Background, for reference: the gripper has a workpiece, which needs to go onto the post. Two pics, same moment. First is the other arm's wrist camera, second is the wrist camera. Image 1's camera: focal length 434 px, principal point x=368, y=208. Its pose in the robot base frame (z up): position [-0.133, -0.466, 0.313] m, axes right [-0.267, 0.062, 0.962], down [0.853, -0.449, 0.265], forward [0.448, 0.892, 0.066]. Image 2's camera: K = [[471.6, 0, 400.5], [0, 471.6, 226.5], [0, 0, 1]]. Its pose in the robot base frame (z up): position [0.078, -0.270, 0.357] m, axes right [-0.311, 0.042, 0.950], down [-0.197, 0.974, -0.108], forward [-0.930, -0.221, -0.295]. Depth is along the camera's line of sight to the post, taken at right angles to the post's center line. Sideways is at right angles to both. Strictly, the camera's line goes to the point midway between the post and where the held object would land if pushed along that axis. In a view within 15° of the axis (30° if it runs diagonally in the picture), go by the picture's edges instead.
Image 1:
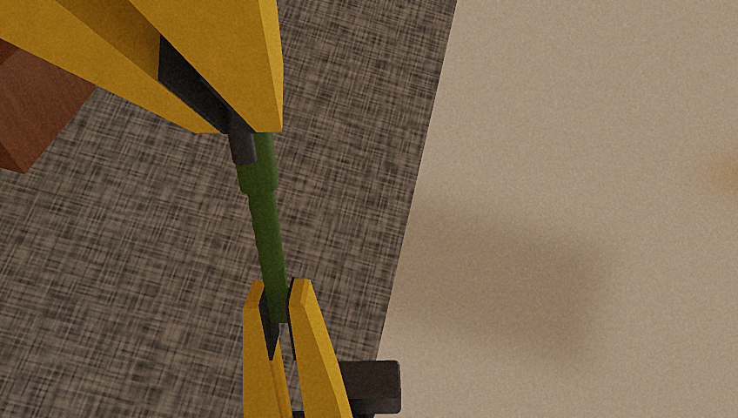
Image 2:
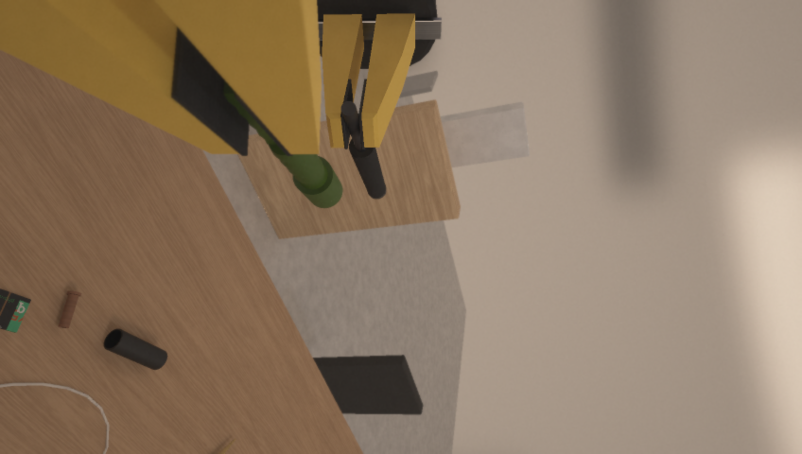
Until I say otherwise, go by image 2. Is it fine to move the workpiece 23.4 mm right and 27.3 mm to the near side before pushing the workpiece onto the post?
No. That move goes the wrong way. Shift the workpiece 23.4 mm right and 27.3 mm to the far side. Then push it straight on.
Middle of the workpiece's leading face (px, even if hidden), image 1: x=249, y=125
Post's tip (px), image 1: x=245, y=160
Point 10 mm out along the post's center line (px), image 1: x=251, y=193
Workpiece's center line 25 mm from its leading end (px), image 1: x=260, y=191
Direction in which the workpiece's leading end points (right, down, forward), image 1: [-0.02, -0.87, -0.50]
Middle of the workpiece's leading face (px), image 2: x=325, y=191
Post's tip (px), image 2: x=348, y=108
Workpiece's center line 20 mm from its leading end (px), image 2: x=314, y=177
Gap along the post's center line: 3.0 mm
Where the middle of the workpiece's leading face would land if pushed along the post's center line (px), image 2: x=326, y=192
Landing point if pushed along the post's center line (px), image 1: x=248, y=116
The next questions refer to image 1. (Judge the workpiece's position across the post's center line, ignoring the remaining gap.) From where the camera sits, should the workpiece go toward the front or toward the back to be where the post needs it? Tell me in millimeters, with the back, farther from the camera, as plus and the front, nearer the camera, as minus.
-35.8 mm
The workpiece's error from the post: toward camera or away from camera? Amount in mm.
Away from camera, 35.8 mm.
